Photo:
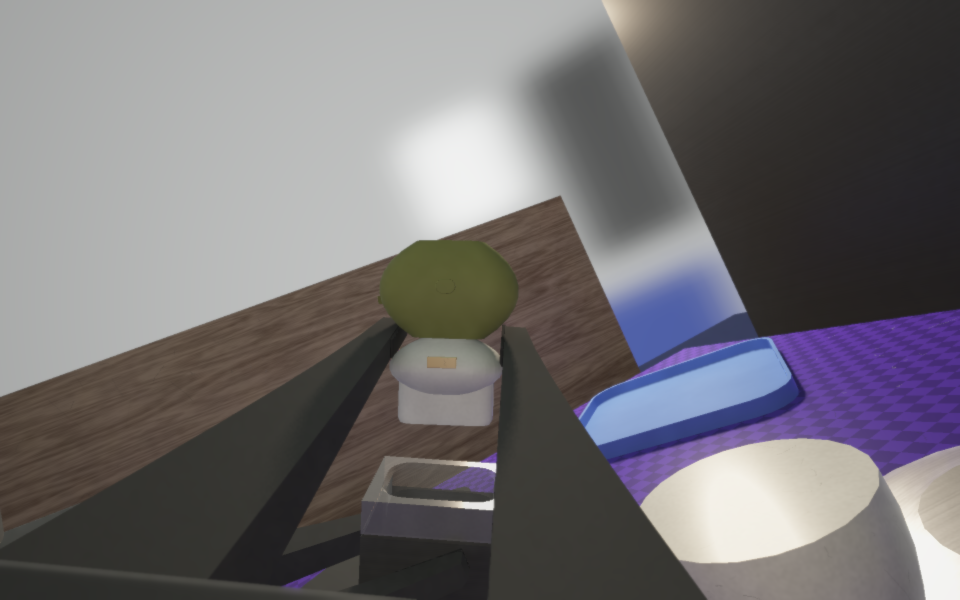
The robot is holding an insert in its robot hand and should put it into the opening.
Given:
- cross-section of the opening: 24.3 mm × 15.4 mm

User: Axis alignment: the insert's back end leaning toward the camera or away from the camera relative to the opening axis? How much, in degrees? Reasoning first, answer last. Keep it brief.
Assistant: If it were straight, the insert would be seen about 70° from end-on
It's seen about 79° from end-on
Its back end leans 79 - 70 = 9° away from the camera, so its tip points toward the camera
Final answer: Away, 9°

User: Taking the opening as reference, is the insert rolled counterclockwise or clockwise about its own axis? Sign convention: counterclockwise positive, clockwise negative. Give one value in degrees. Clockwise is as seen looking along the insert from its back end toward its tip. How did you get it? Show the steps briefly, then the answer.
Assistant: Across its tip, its midline runs from [403, 417] to [490, 421]
Matched to the opening, that would run from [402, 418] to [490, 420]
So it's rolled about 1° clockwise
Final answer: -1

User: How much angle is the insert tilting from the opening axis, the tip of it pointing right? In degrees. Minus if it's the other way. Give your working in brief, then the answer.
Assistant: Tip at [446, 419]
30 mm back along its center line: [450, 290]
If it were straight, that would be at [453, 290]
The difference has a component of 3.5 px left
At about 4.38 px/mm, that's 3.5 / 4.38 = 0.8 mm
Its back end leans asin(0.8 / 30) = 2° that way, so its tip points right
Final answer: +2

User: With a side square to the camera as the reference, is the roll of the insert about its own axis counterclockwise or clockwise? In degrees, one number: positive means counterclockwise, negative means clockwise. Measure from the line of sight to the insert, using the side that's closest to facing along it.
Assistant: -6

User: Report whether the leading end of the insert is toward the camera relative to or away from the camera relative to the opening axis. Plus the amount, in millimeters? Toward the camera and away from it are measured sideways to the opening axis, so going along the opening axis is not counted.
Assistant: Away, 2.6 mm

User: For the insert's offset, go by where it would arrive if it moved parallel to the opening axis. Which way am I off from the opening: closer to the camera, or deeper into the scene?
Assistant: Deeper into the scene.
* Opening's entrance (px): [442, 481]
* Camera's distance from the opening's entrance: 12.7 cm
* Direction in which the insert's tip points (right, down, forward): [-0.03, 1.00, -0.03]
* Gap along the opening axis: 13.8 mm
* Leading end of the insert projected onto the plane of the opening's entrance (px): [443, 476]
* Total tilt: 9°
